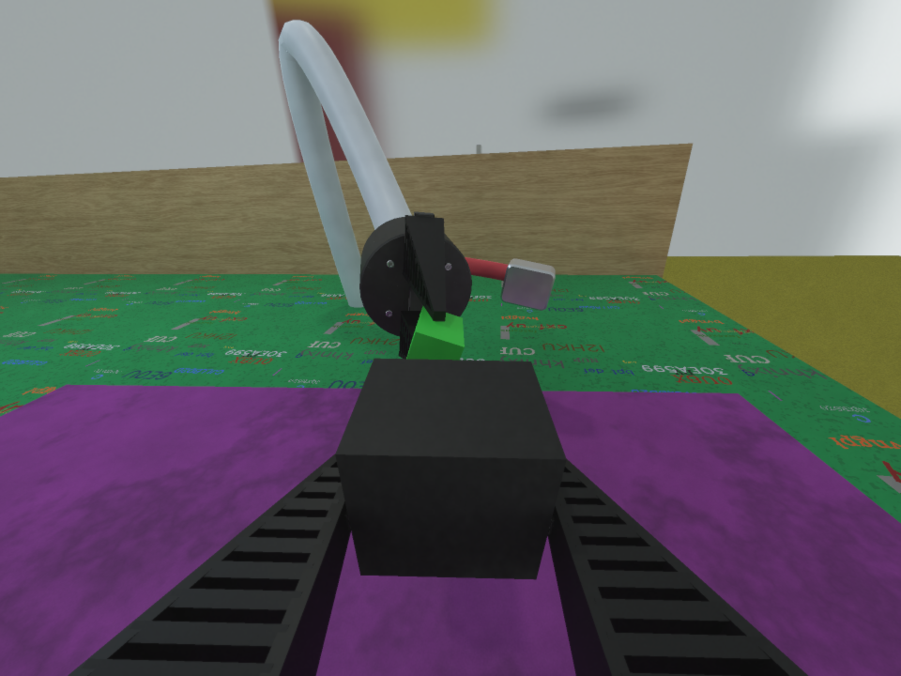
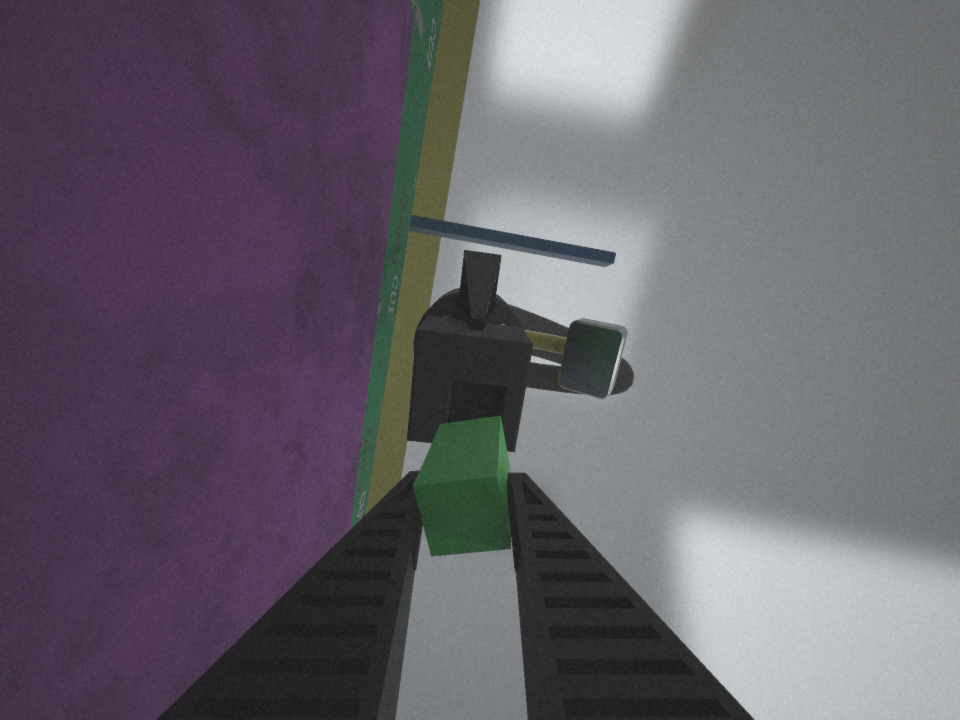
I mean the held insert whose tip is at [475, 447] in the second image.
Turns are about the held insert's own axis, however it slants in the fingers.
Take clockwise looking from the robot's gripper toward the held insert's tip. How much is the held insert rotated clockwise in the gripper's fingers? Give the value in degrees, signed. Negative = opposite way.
-12
